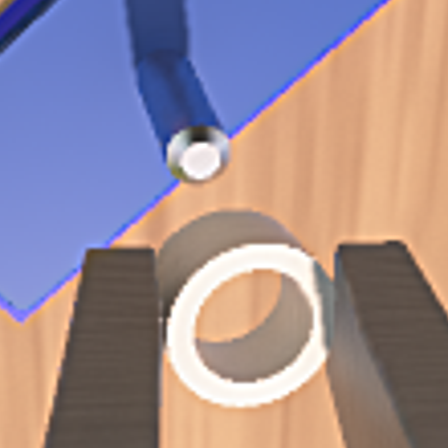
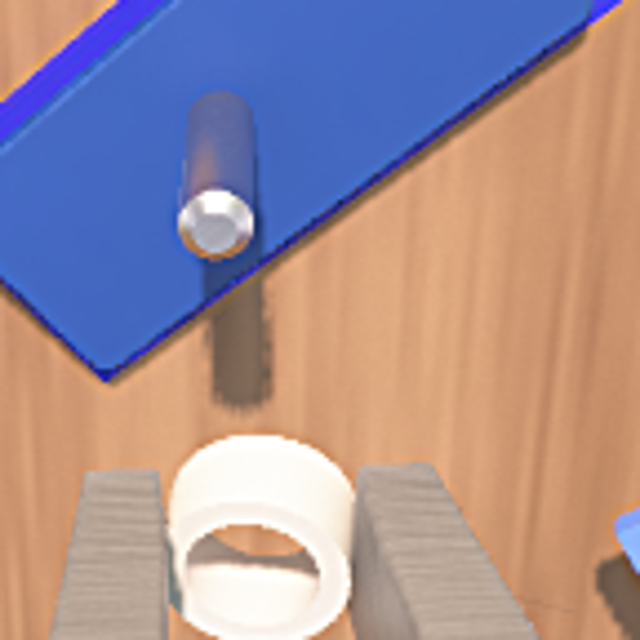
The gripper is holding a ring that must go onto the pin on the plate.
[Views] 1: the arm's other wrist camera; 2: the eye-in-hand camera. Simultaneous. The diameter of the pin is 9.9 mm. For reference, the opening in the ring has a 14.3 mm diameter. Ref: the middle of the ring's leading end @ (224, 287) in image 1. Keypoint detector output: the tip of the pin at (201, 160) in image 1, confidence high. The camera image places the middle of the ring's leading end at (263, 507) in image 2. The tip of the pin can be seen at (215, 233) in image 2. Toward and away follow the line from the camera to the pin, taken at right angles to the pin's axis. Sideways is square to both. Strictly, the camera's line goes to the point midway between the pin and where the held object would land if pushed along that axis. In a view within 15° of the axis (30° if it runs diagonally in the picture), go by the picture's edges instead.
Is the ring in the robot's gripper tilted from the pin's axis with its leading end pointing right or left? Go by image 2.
right
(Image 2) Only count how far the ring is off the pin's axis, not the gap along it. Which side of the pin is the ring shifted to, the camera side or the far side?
The far side, 7.0 mm.
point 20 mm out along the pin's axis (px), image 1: (226, 220)
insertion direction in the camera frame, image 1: [-0.09, -0.49, 0.87]
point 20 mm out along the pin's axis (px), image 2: (212, 310)
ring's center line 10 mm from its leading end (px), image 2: (252, 569)
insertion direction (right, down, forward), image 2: [0.11, -0.60, 0.79]
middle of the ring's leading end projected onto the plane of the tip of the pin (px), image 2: (262, 280)
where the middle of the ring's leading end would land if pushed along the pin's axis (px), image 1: (158, 121)
